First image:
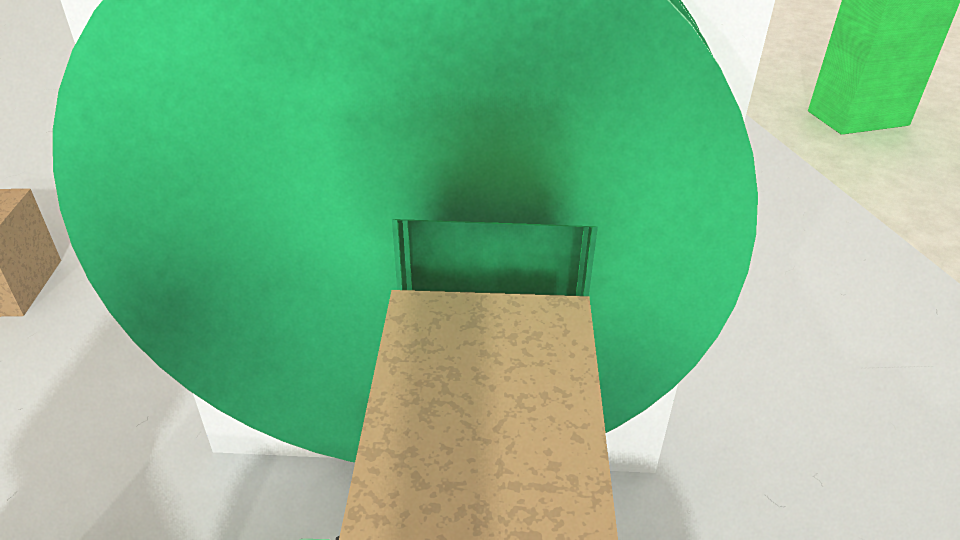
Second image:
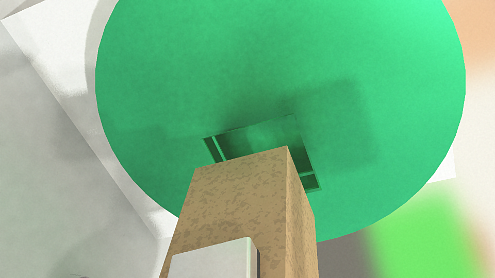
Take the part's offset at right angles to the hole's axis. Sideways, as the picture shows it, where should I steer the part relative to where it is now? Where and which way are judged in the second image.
Further right
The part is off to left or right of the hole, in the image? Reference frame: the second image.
Left
